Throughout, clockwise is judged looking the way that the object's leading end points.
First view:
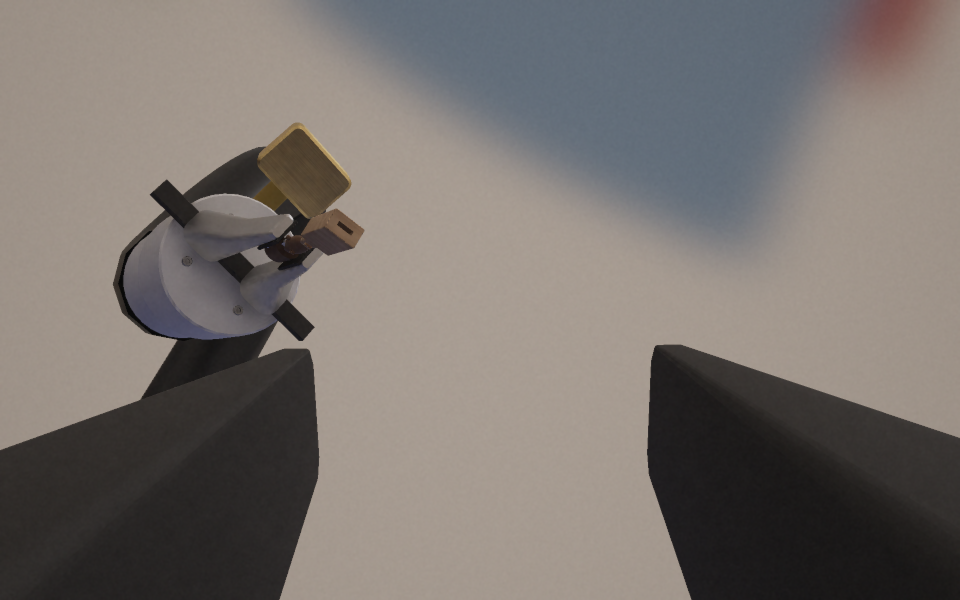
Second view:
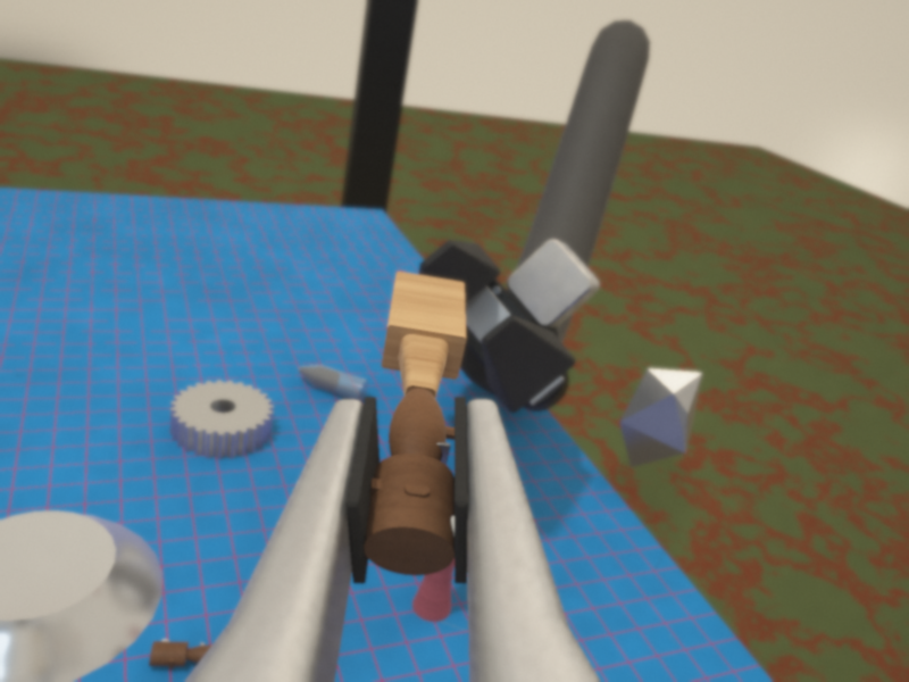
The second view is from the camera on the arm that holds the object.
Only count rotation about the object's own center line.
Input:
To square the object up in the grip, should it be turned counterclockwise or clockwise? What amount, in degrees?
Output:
Counterclockwise, 10.6°
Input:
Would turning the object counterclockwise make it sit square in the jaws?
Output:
Yes
